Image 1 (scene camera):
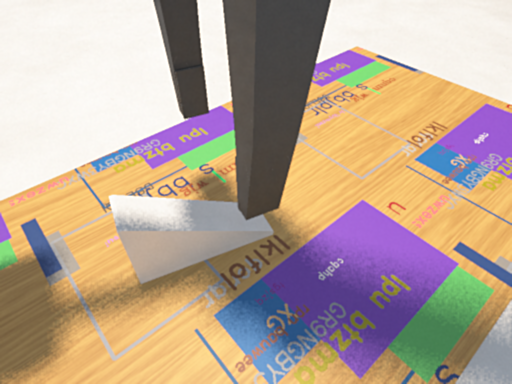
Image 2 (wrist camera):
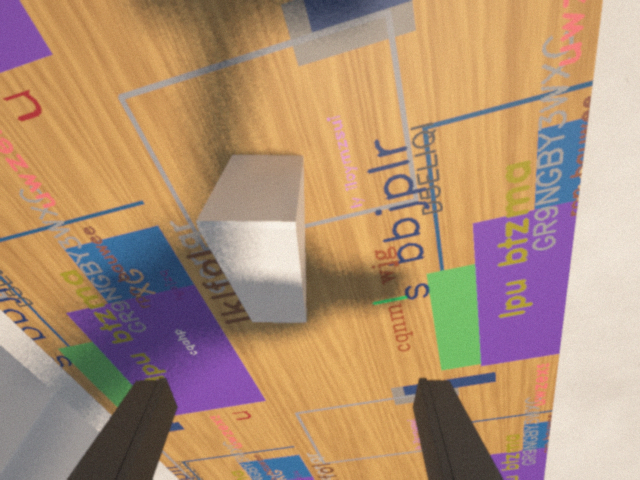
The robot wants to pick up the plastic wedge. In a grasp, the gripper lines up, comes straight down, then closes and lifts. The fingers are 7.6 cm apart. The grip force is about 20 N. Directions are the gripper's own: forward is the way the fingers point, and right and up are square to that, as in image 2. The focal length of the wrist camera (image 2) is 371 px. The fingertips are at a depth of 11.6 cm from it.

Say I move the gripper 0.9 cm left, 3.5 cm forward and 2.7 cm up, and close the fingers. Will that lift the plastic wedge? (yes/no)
yes

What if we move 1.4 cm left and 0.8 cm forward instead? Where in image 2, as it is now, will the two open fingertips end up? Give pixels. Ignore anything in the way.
[140, 369] and [368, 369]

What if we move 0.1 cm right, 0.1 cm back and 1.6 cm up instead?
[162, 361] and [427, 360]

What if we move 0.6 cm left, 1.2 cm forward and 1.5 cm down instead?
[177, 386] and [386, 386]

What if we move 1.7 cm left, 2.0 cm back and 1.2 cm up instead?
[69, 435] and [369, 436]

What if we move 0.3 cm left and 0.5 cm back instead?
[159, 407] and [410, 407]

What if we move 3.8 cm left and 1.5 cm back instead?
[21, 440] and [289, 440]

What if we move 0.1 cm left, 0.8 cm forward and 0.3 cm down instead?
[179, 377] and [405, 377]
